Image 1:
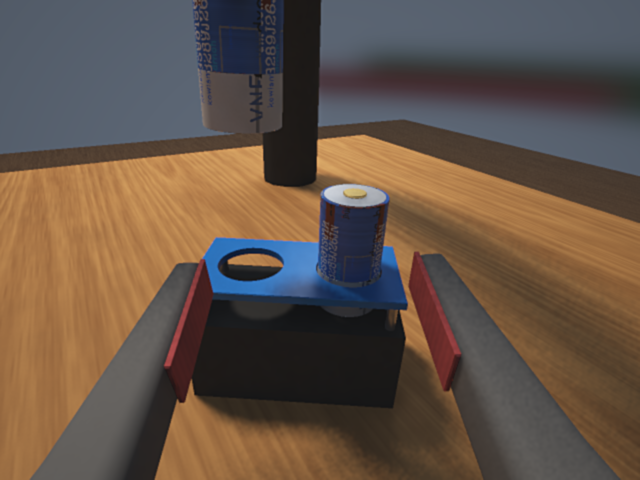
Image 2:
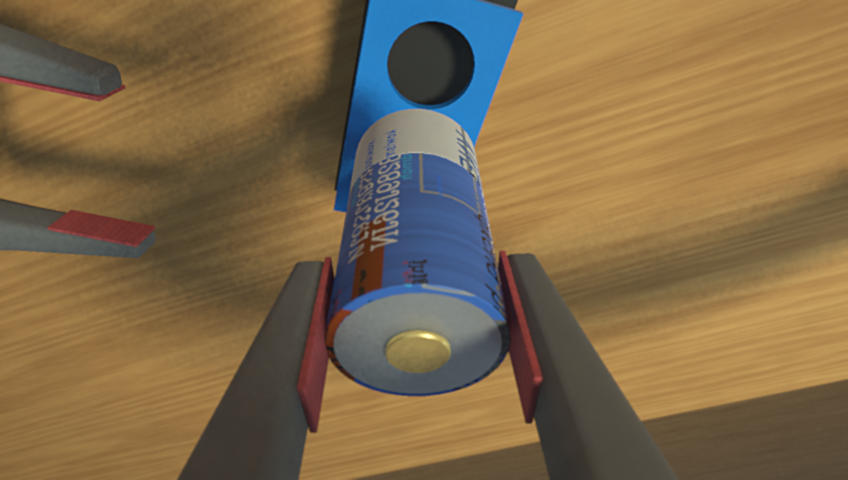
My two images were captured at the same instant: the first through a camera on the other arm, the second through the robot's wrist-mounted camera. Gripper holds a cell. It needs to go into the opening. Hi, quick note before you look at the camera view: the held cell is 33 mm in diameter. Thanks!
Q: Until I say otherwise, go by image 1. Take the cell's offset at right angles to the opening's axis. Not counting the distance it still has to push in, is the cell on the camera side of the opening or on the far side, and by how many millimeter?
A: On the camera side, 7.9 mm.
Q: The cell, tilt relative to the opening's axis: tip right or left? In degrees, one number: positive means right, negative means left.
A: -1
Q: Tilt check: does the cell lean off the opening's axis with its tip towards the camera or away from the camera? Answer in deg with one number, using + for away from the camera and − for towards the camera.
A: 1
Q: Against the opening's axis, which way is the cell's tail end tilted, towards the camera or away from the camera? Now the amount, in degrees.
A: Towards, 1°
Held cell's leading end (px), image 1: [243, 125]
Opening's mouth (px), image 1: [251, 263]
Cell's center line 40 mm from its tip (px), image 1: [239, 16]
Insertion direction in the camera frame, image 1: [-0.03, 0.88, 0.47]
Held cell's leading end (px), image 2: [415, 164]
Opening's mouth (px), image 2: [430, 67]
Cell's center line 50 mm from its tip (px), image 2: [417, 302]
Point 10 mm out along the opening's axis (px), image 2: [432, 77]
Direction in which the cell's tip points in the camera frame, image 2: [-0.02, -0.66, 0.75]
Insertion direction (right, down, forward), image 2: [-0.04, -0.65, 0.76]
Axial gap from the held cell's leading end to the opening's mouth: 73.1 mm
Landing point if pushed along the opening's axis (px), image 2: [411, 67]
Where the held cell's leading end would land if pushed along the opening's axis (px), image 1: [251, 271]
